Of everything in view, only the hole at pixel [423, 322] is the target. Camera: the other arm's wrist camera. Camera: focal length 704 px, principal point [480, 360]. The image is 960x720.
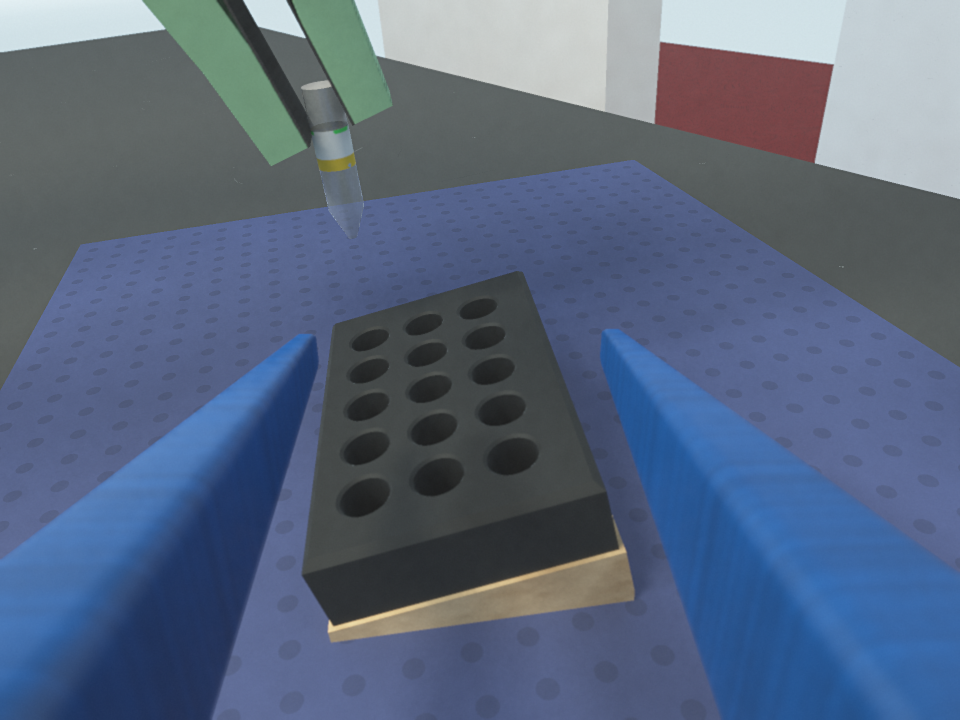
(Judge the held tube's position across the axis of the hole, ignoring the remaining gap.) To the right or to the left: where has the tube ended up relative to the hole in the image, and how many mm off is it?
To the left, 10 mm
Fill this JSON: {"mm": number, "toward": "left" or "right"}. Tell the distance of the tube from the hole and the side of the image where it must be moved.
{"mm": 10, "toward": "right"}
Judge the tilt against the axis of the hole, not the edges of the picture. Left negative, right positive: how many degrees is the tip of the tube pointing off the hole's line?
-9°
